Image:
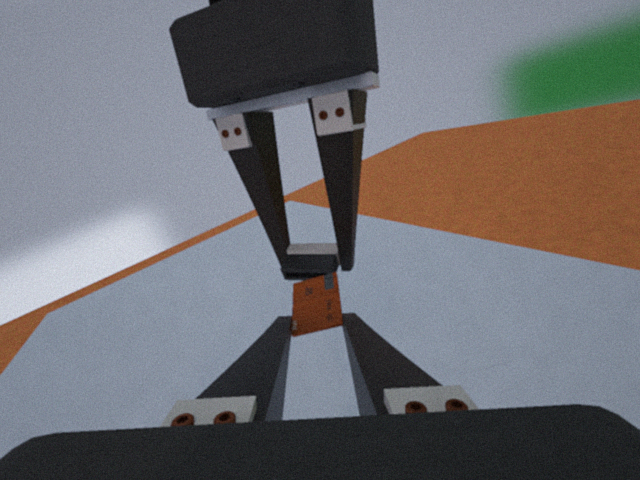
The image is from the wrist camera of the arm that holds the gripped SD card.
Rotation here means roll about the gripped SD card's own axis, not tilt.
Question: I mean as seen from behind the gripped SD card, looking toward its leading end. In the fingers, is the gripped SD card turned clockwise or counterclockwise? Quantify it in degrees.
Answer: counterclockwise, 17 degrees
